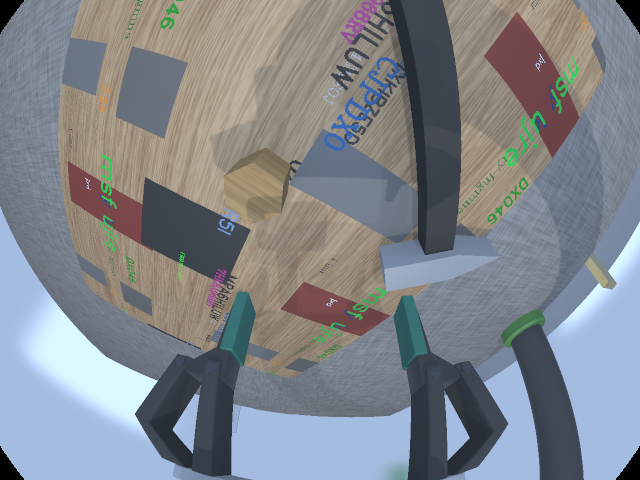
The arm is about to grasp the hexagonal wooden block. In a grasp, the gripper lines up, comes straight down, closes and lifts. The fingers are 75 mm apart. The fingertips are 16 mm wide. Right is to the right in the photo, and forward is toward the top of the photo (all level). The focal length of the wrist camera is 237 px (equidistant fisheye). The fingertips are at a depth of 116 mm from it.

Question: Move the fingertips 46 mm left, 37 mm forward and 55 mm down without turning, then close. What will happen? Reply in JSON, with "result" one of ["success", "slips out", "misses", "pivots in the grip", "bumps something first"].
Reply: {"result": "success"}

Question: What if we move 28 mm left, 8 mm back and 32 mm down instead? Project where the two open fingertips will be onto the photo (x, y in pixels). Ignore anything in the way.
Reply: [226, 268] and [340, 272]

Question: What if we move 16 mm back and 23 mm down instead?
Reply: [265, 289] and [384, 292]
